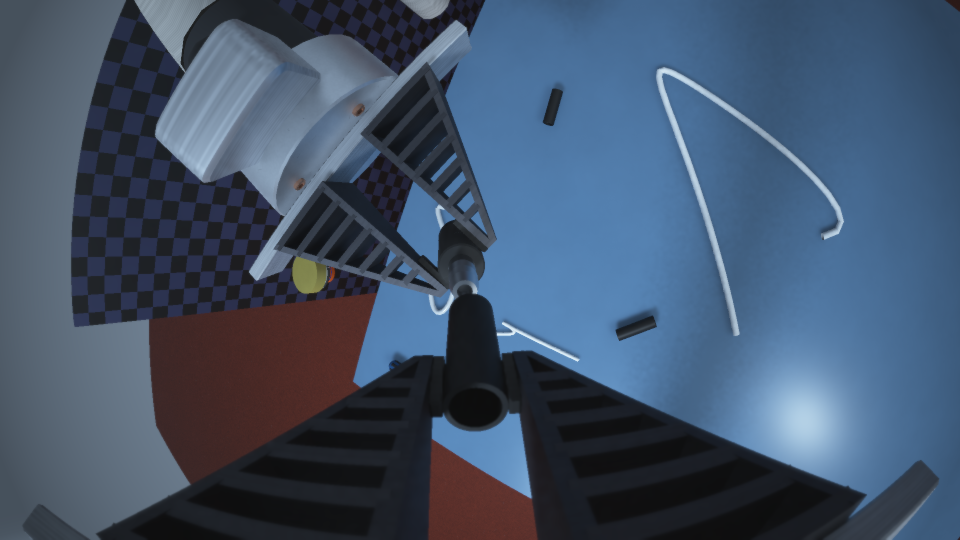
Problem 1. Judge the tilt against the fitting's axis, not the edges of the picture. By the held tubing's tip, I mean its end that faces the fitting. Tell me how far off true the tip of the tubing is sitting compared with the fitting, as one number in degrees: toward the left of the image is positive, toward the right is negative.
-3°
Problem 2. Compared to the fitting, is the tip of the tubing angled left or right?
Right.
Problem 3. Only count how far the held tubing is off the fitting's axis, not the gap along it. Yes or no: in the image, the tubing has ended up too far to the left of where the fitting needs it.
No
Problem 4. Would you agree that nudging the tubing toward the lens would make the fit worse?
No
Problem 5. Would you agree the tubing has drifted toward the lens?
No
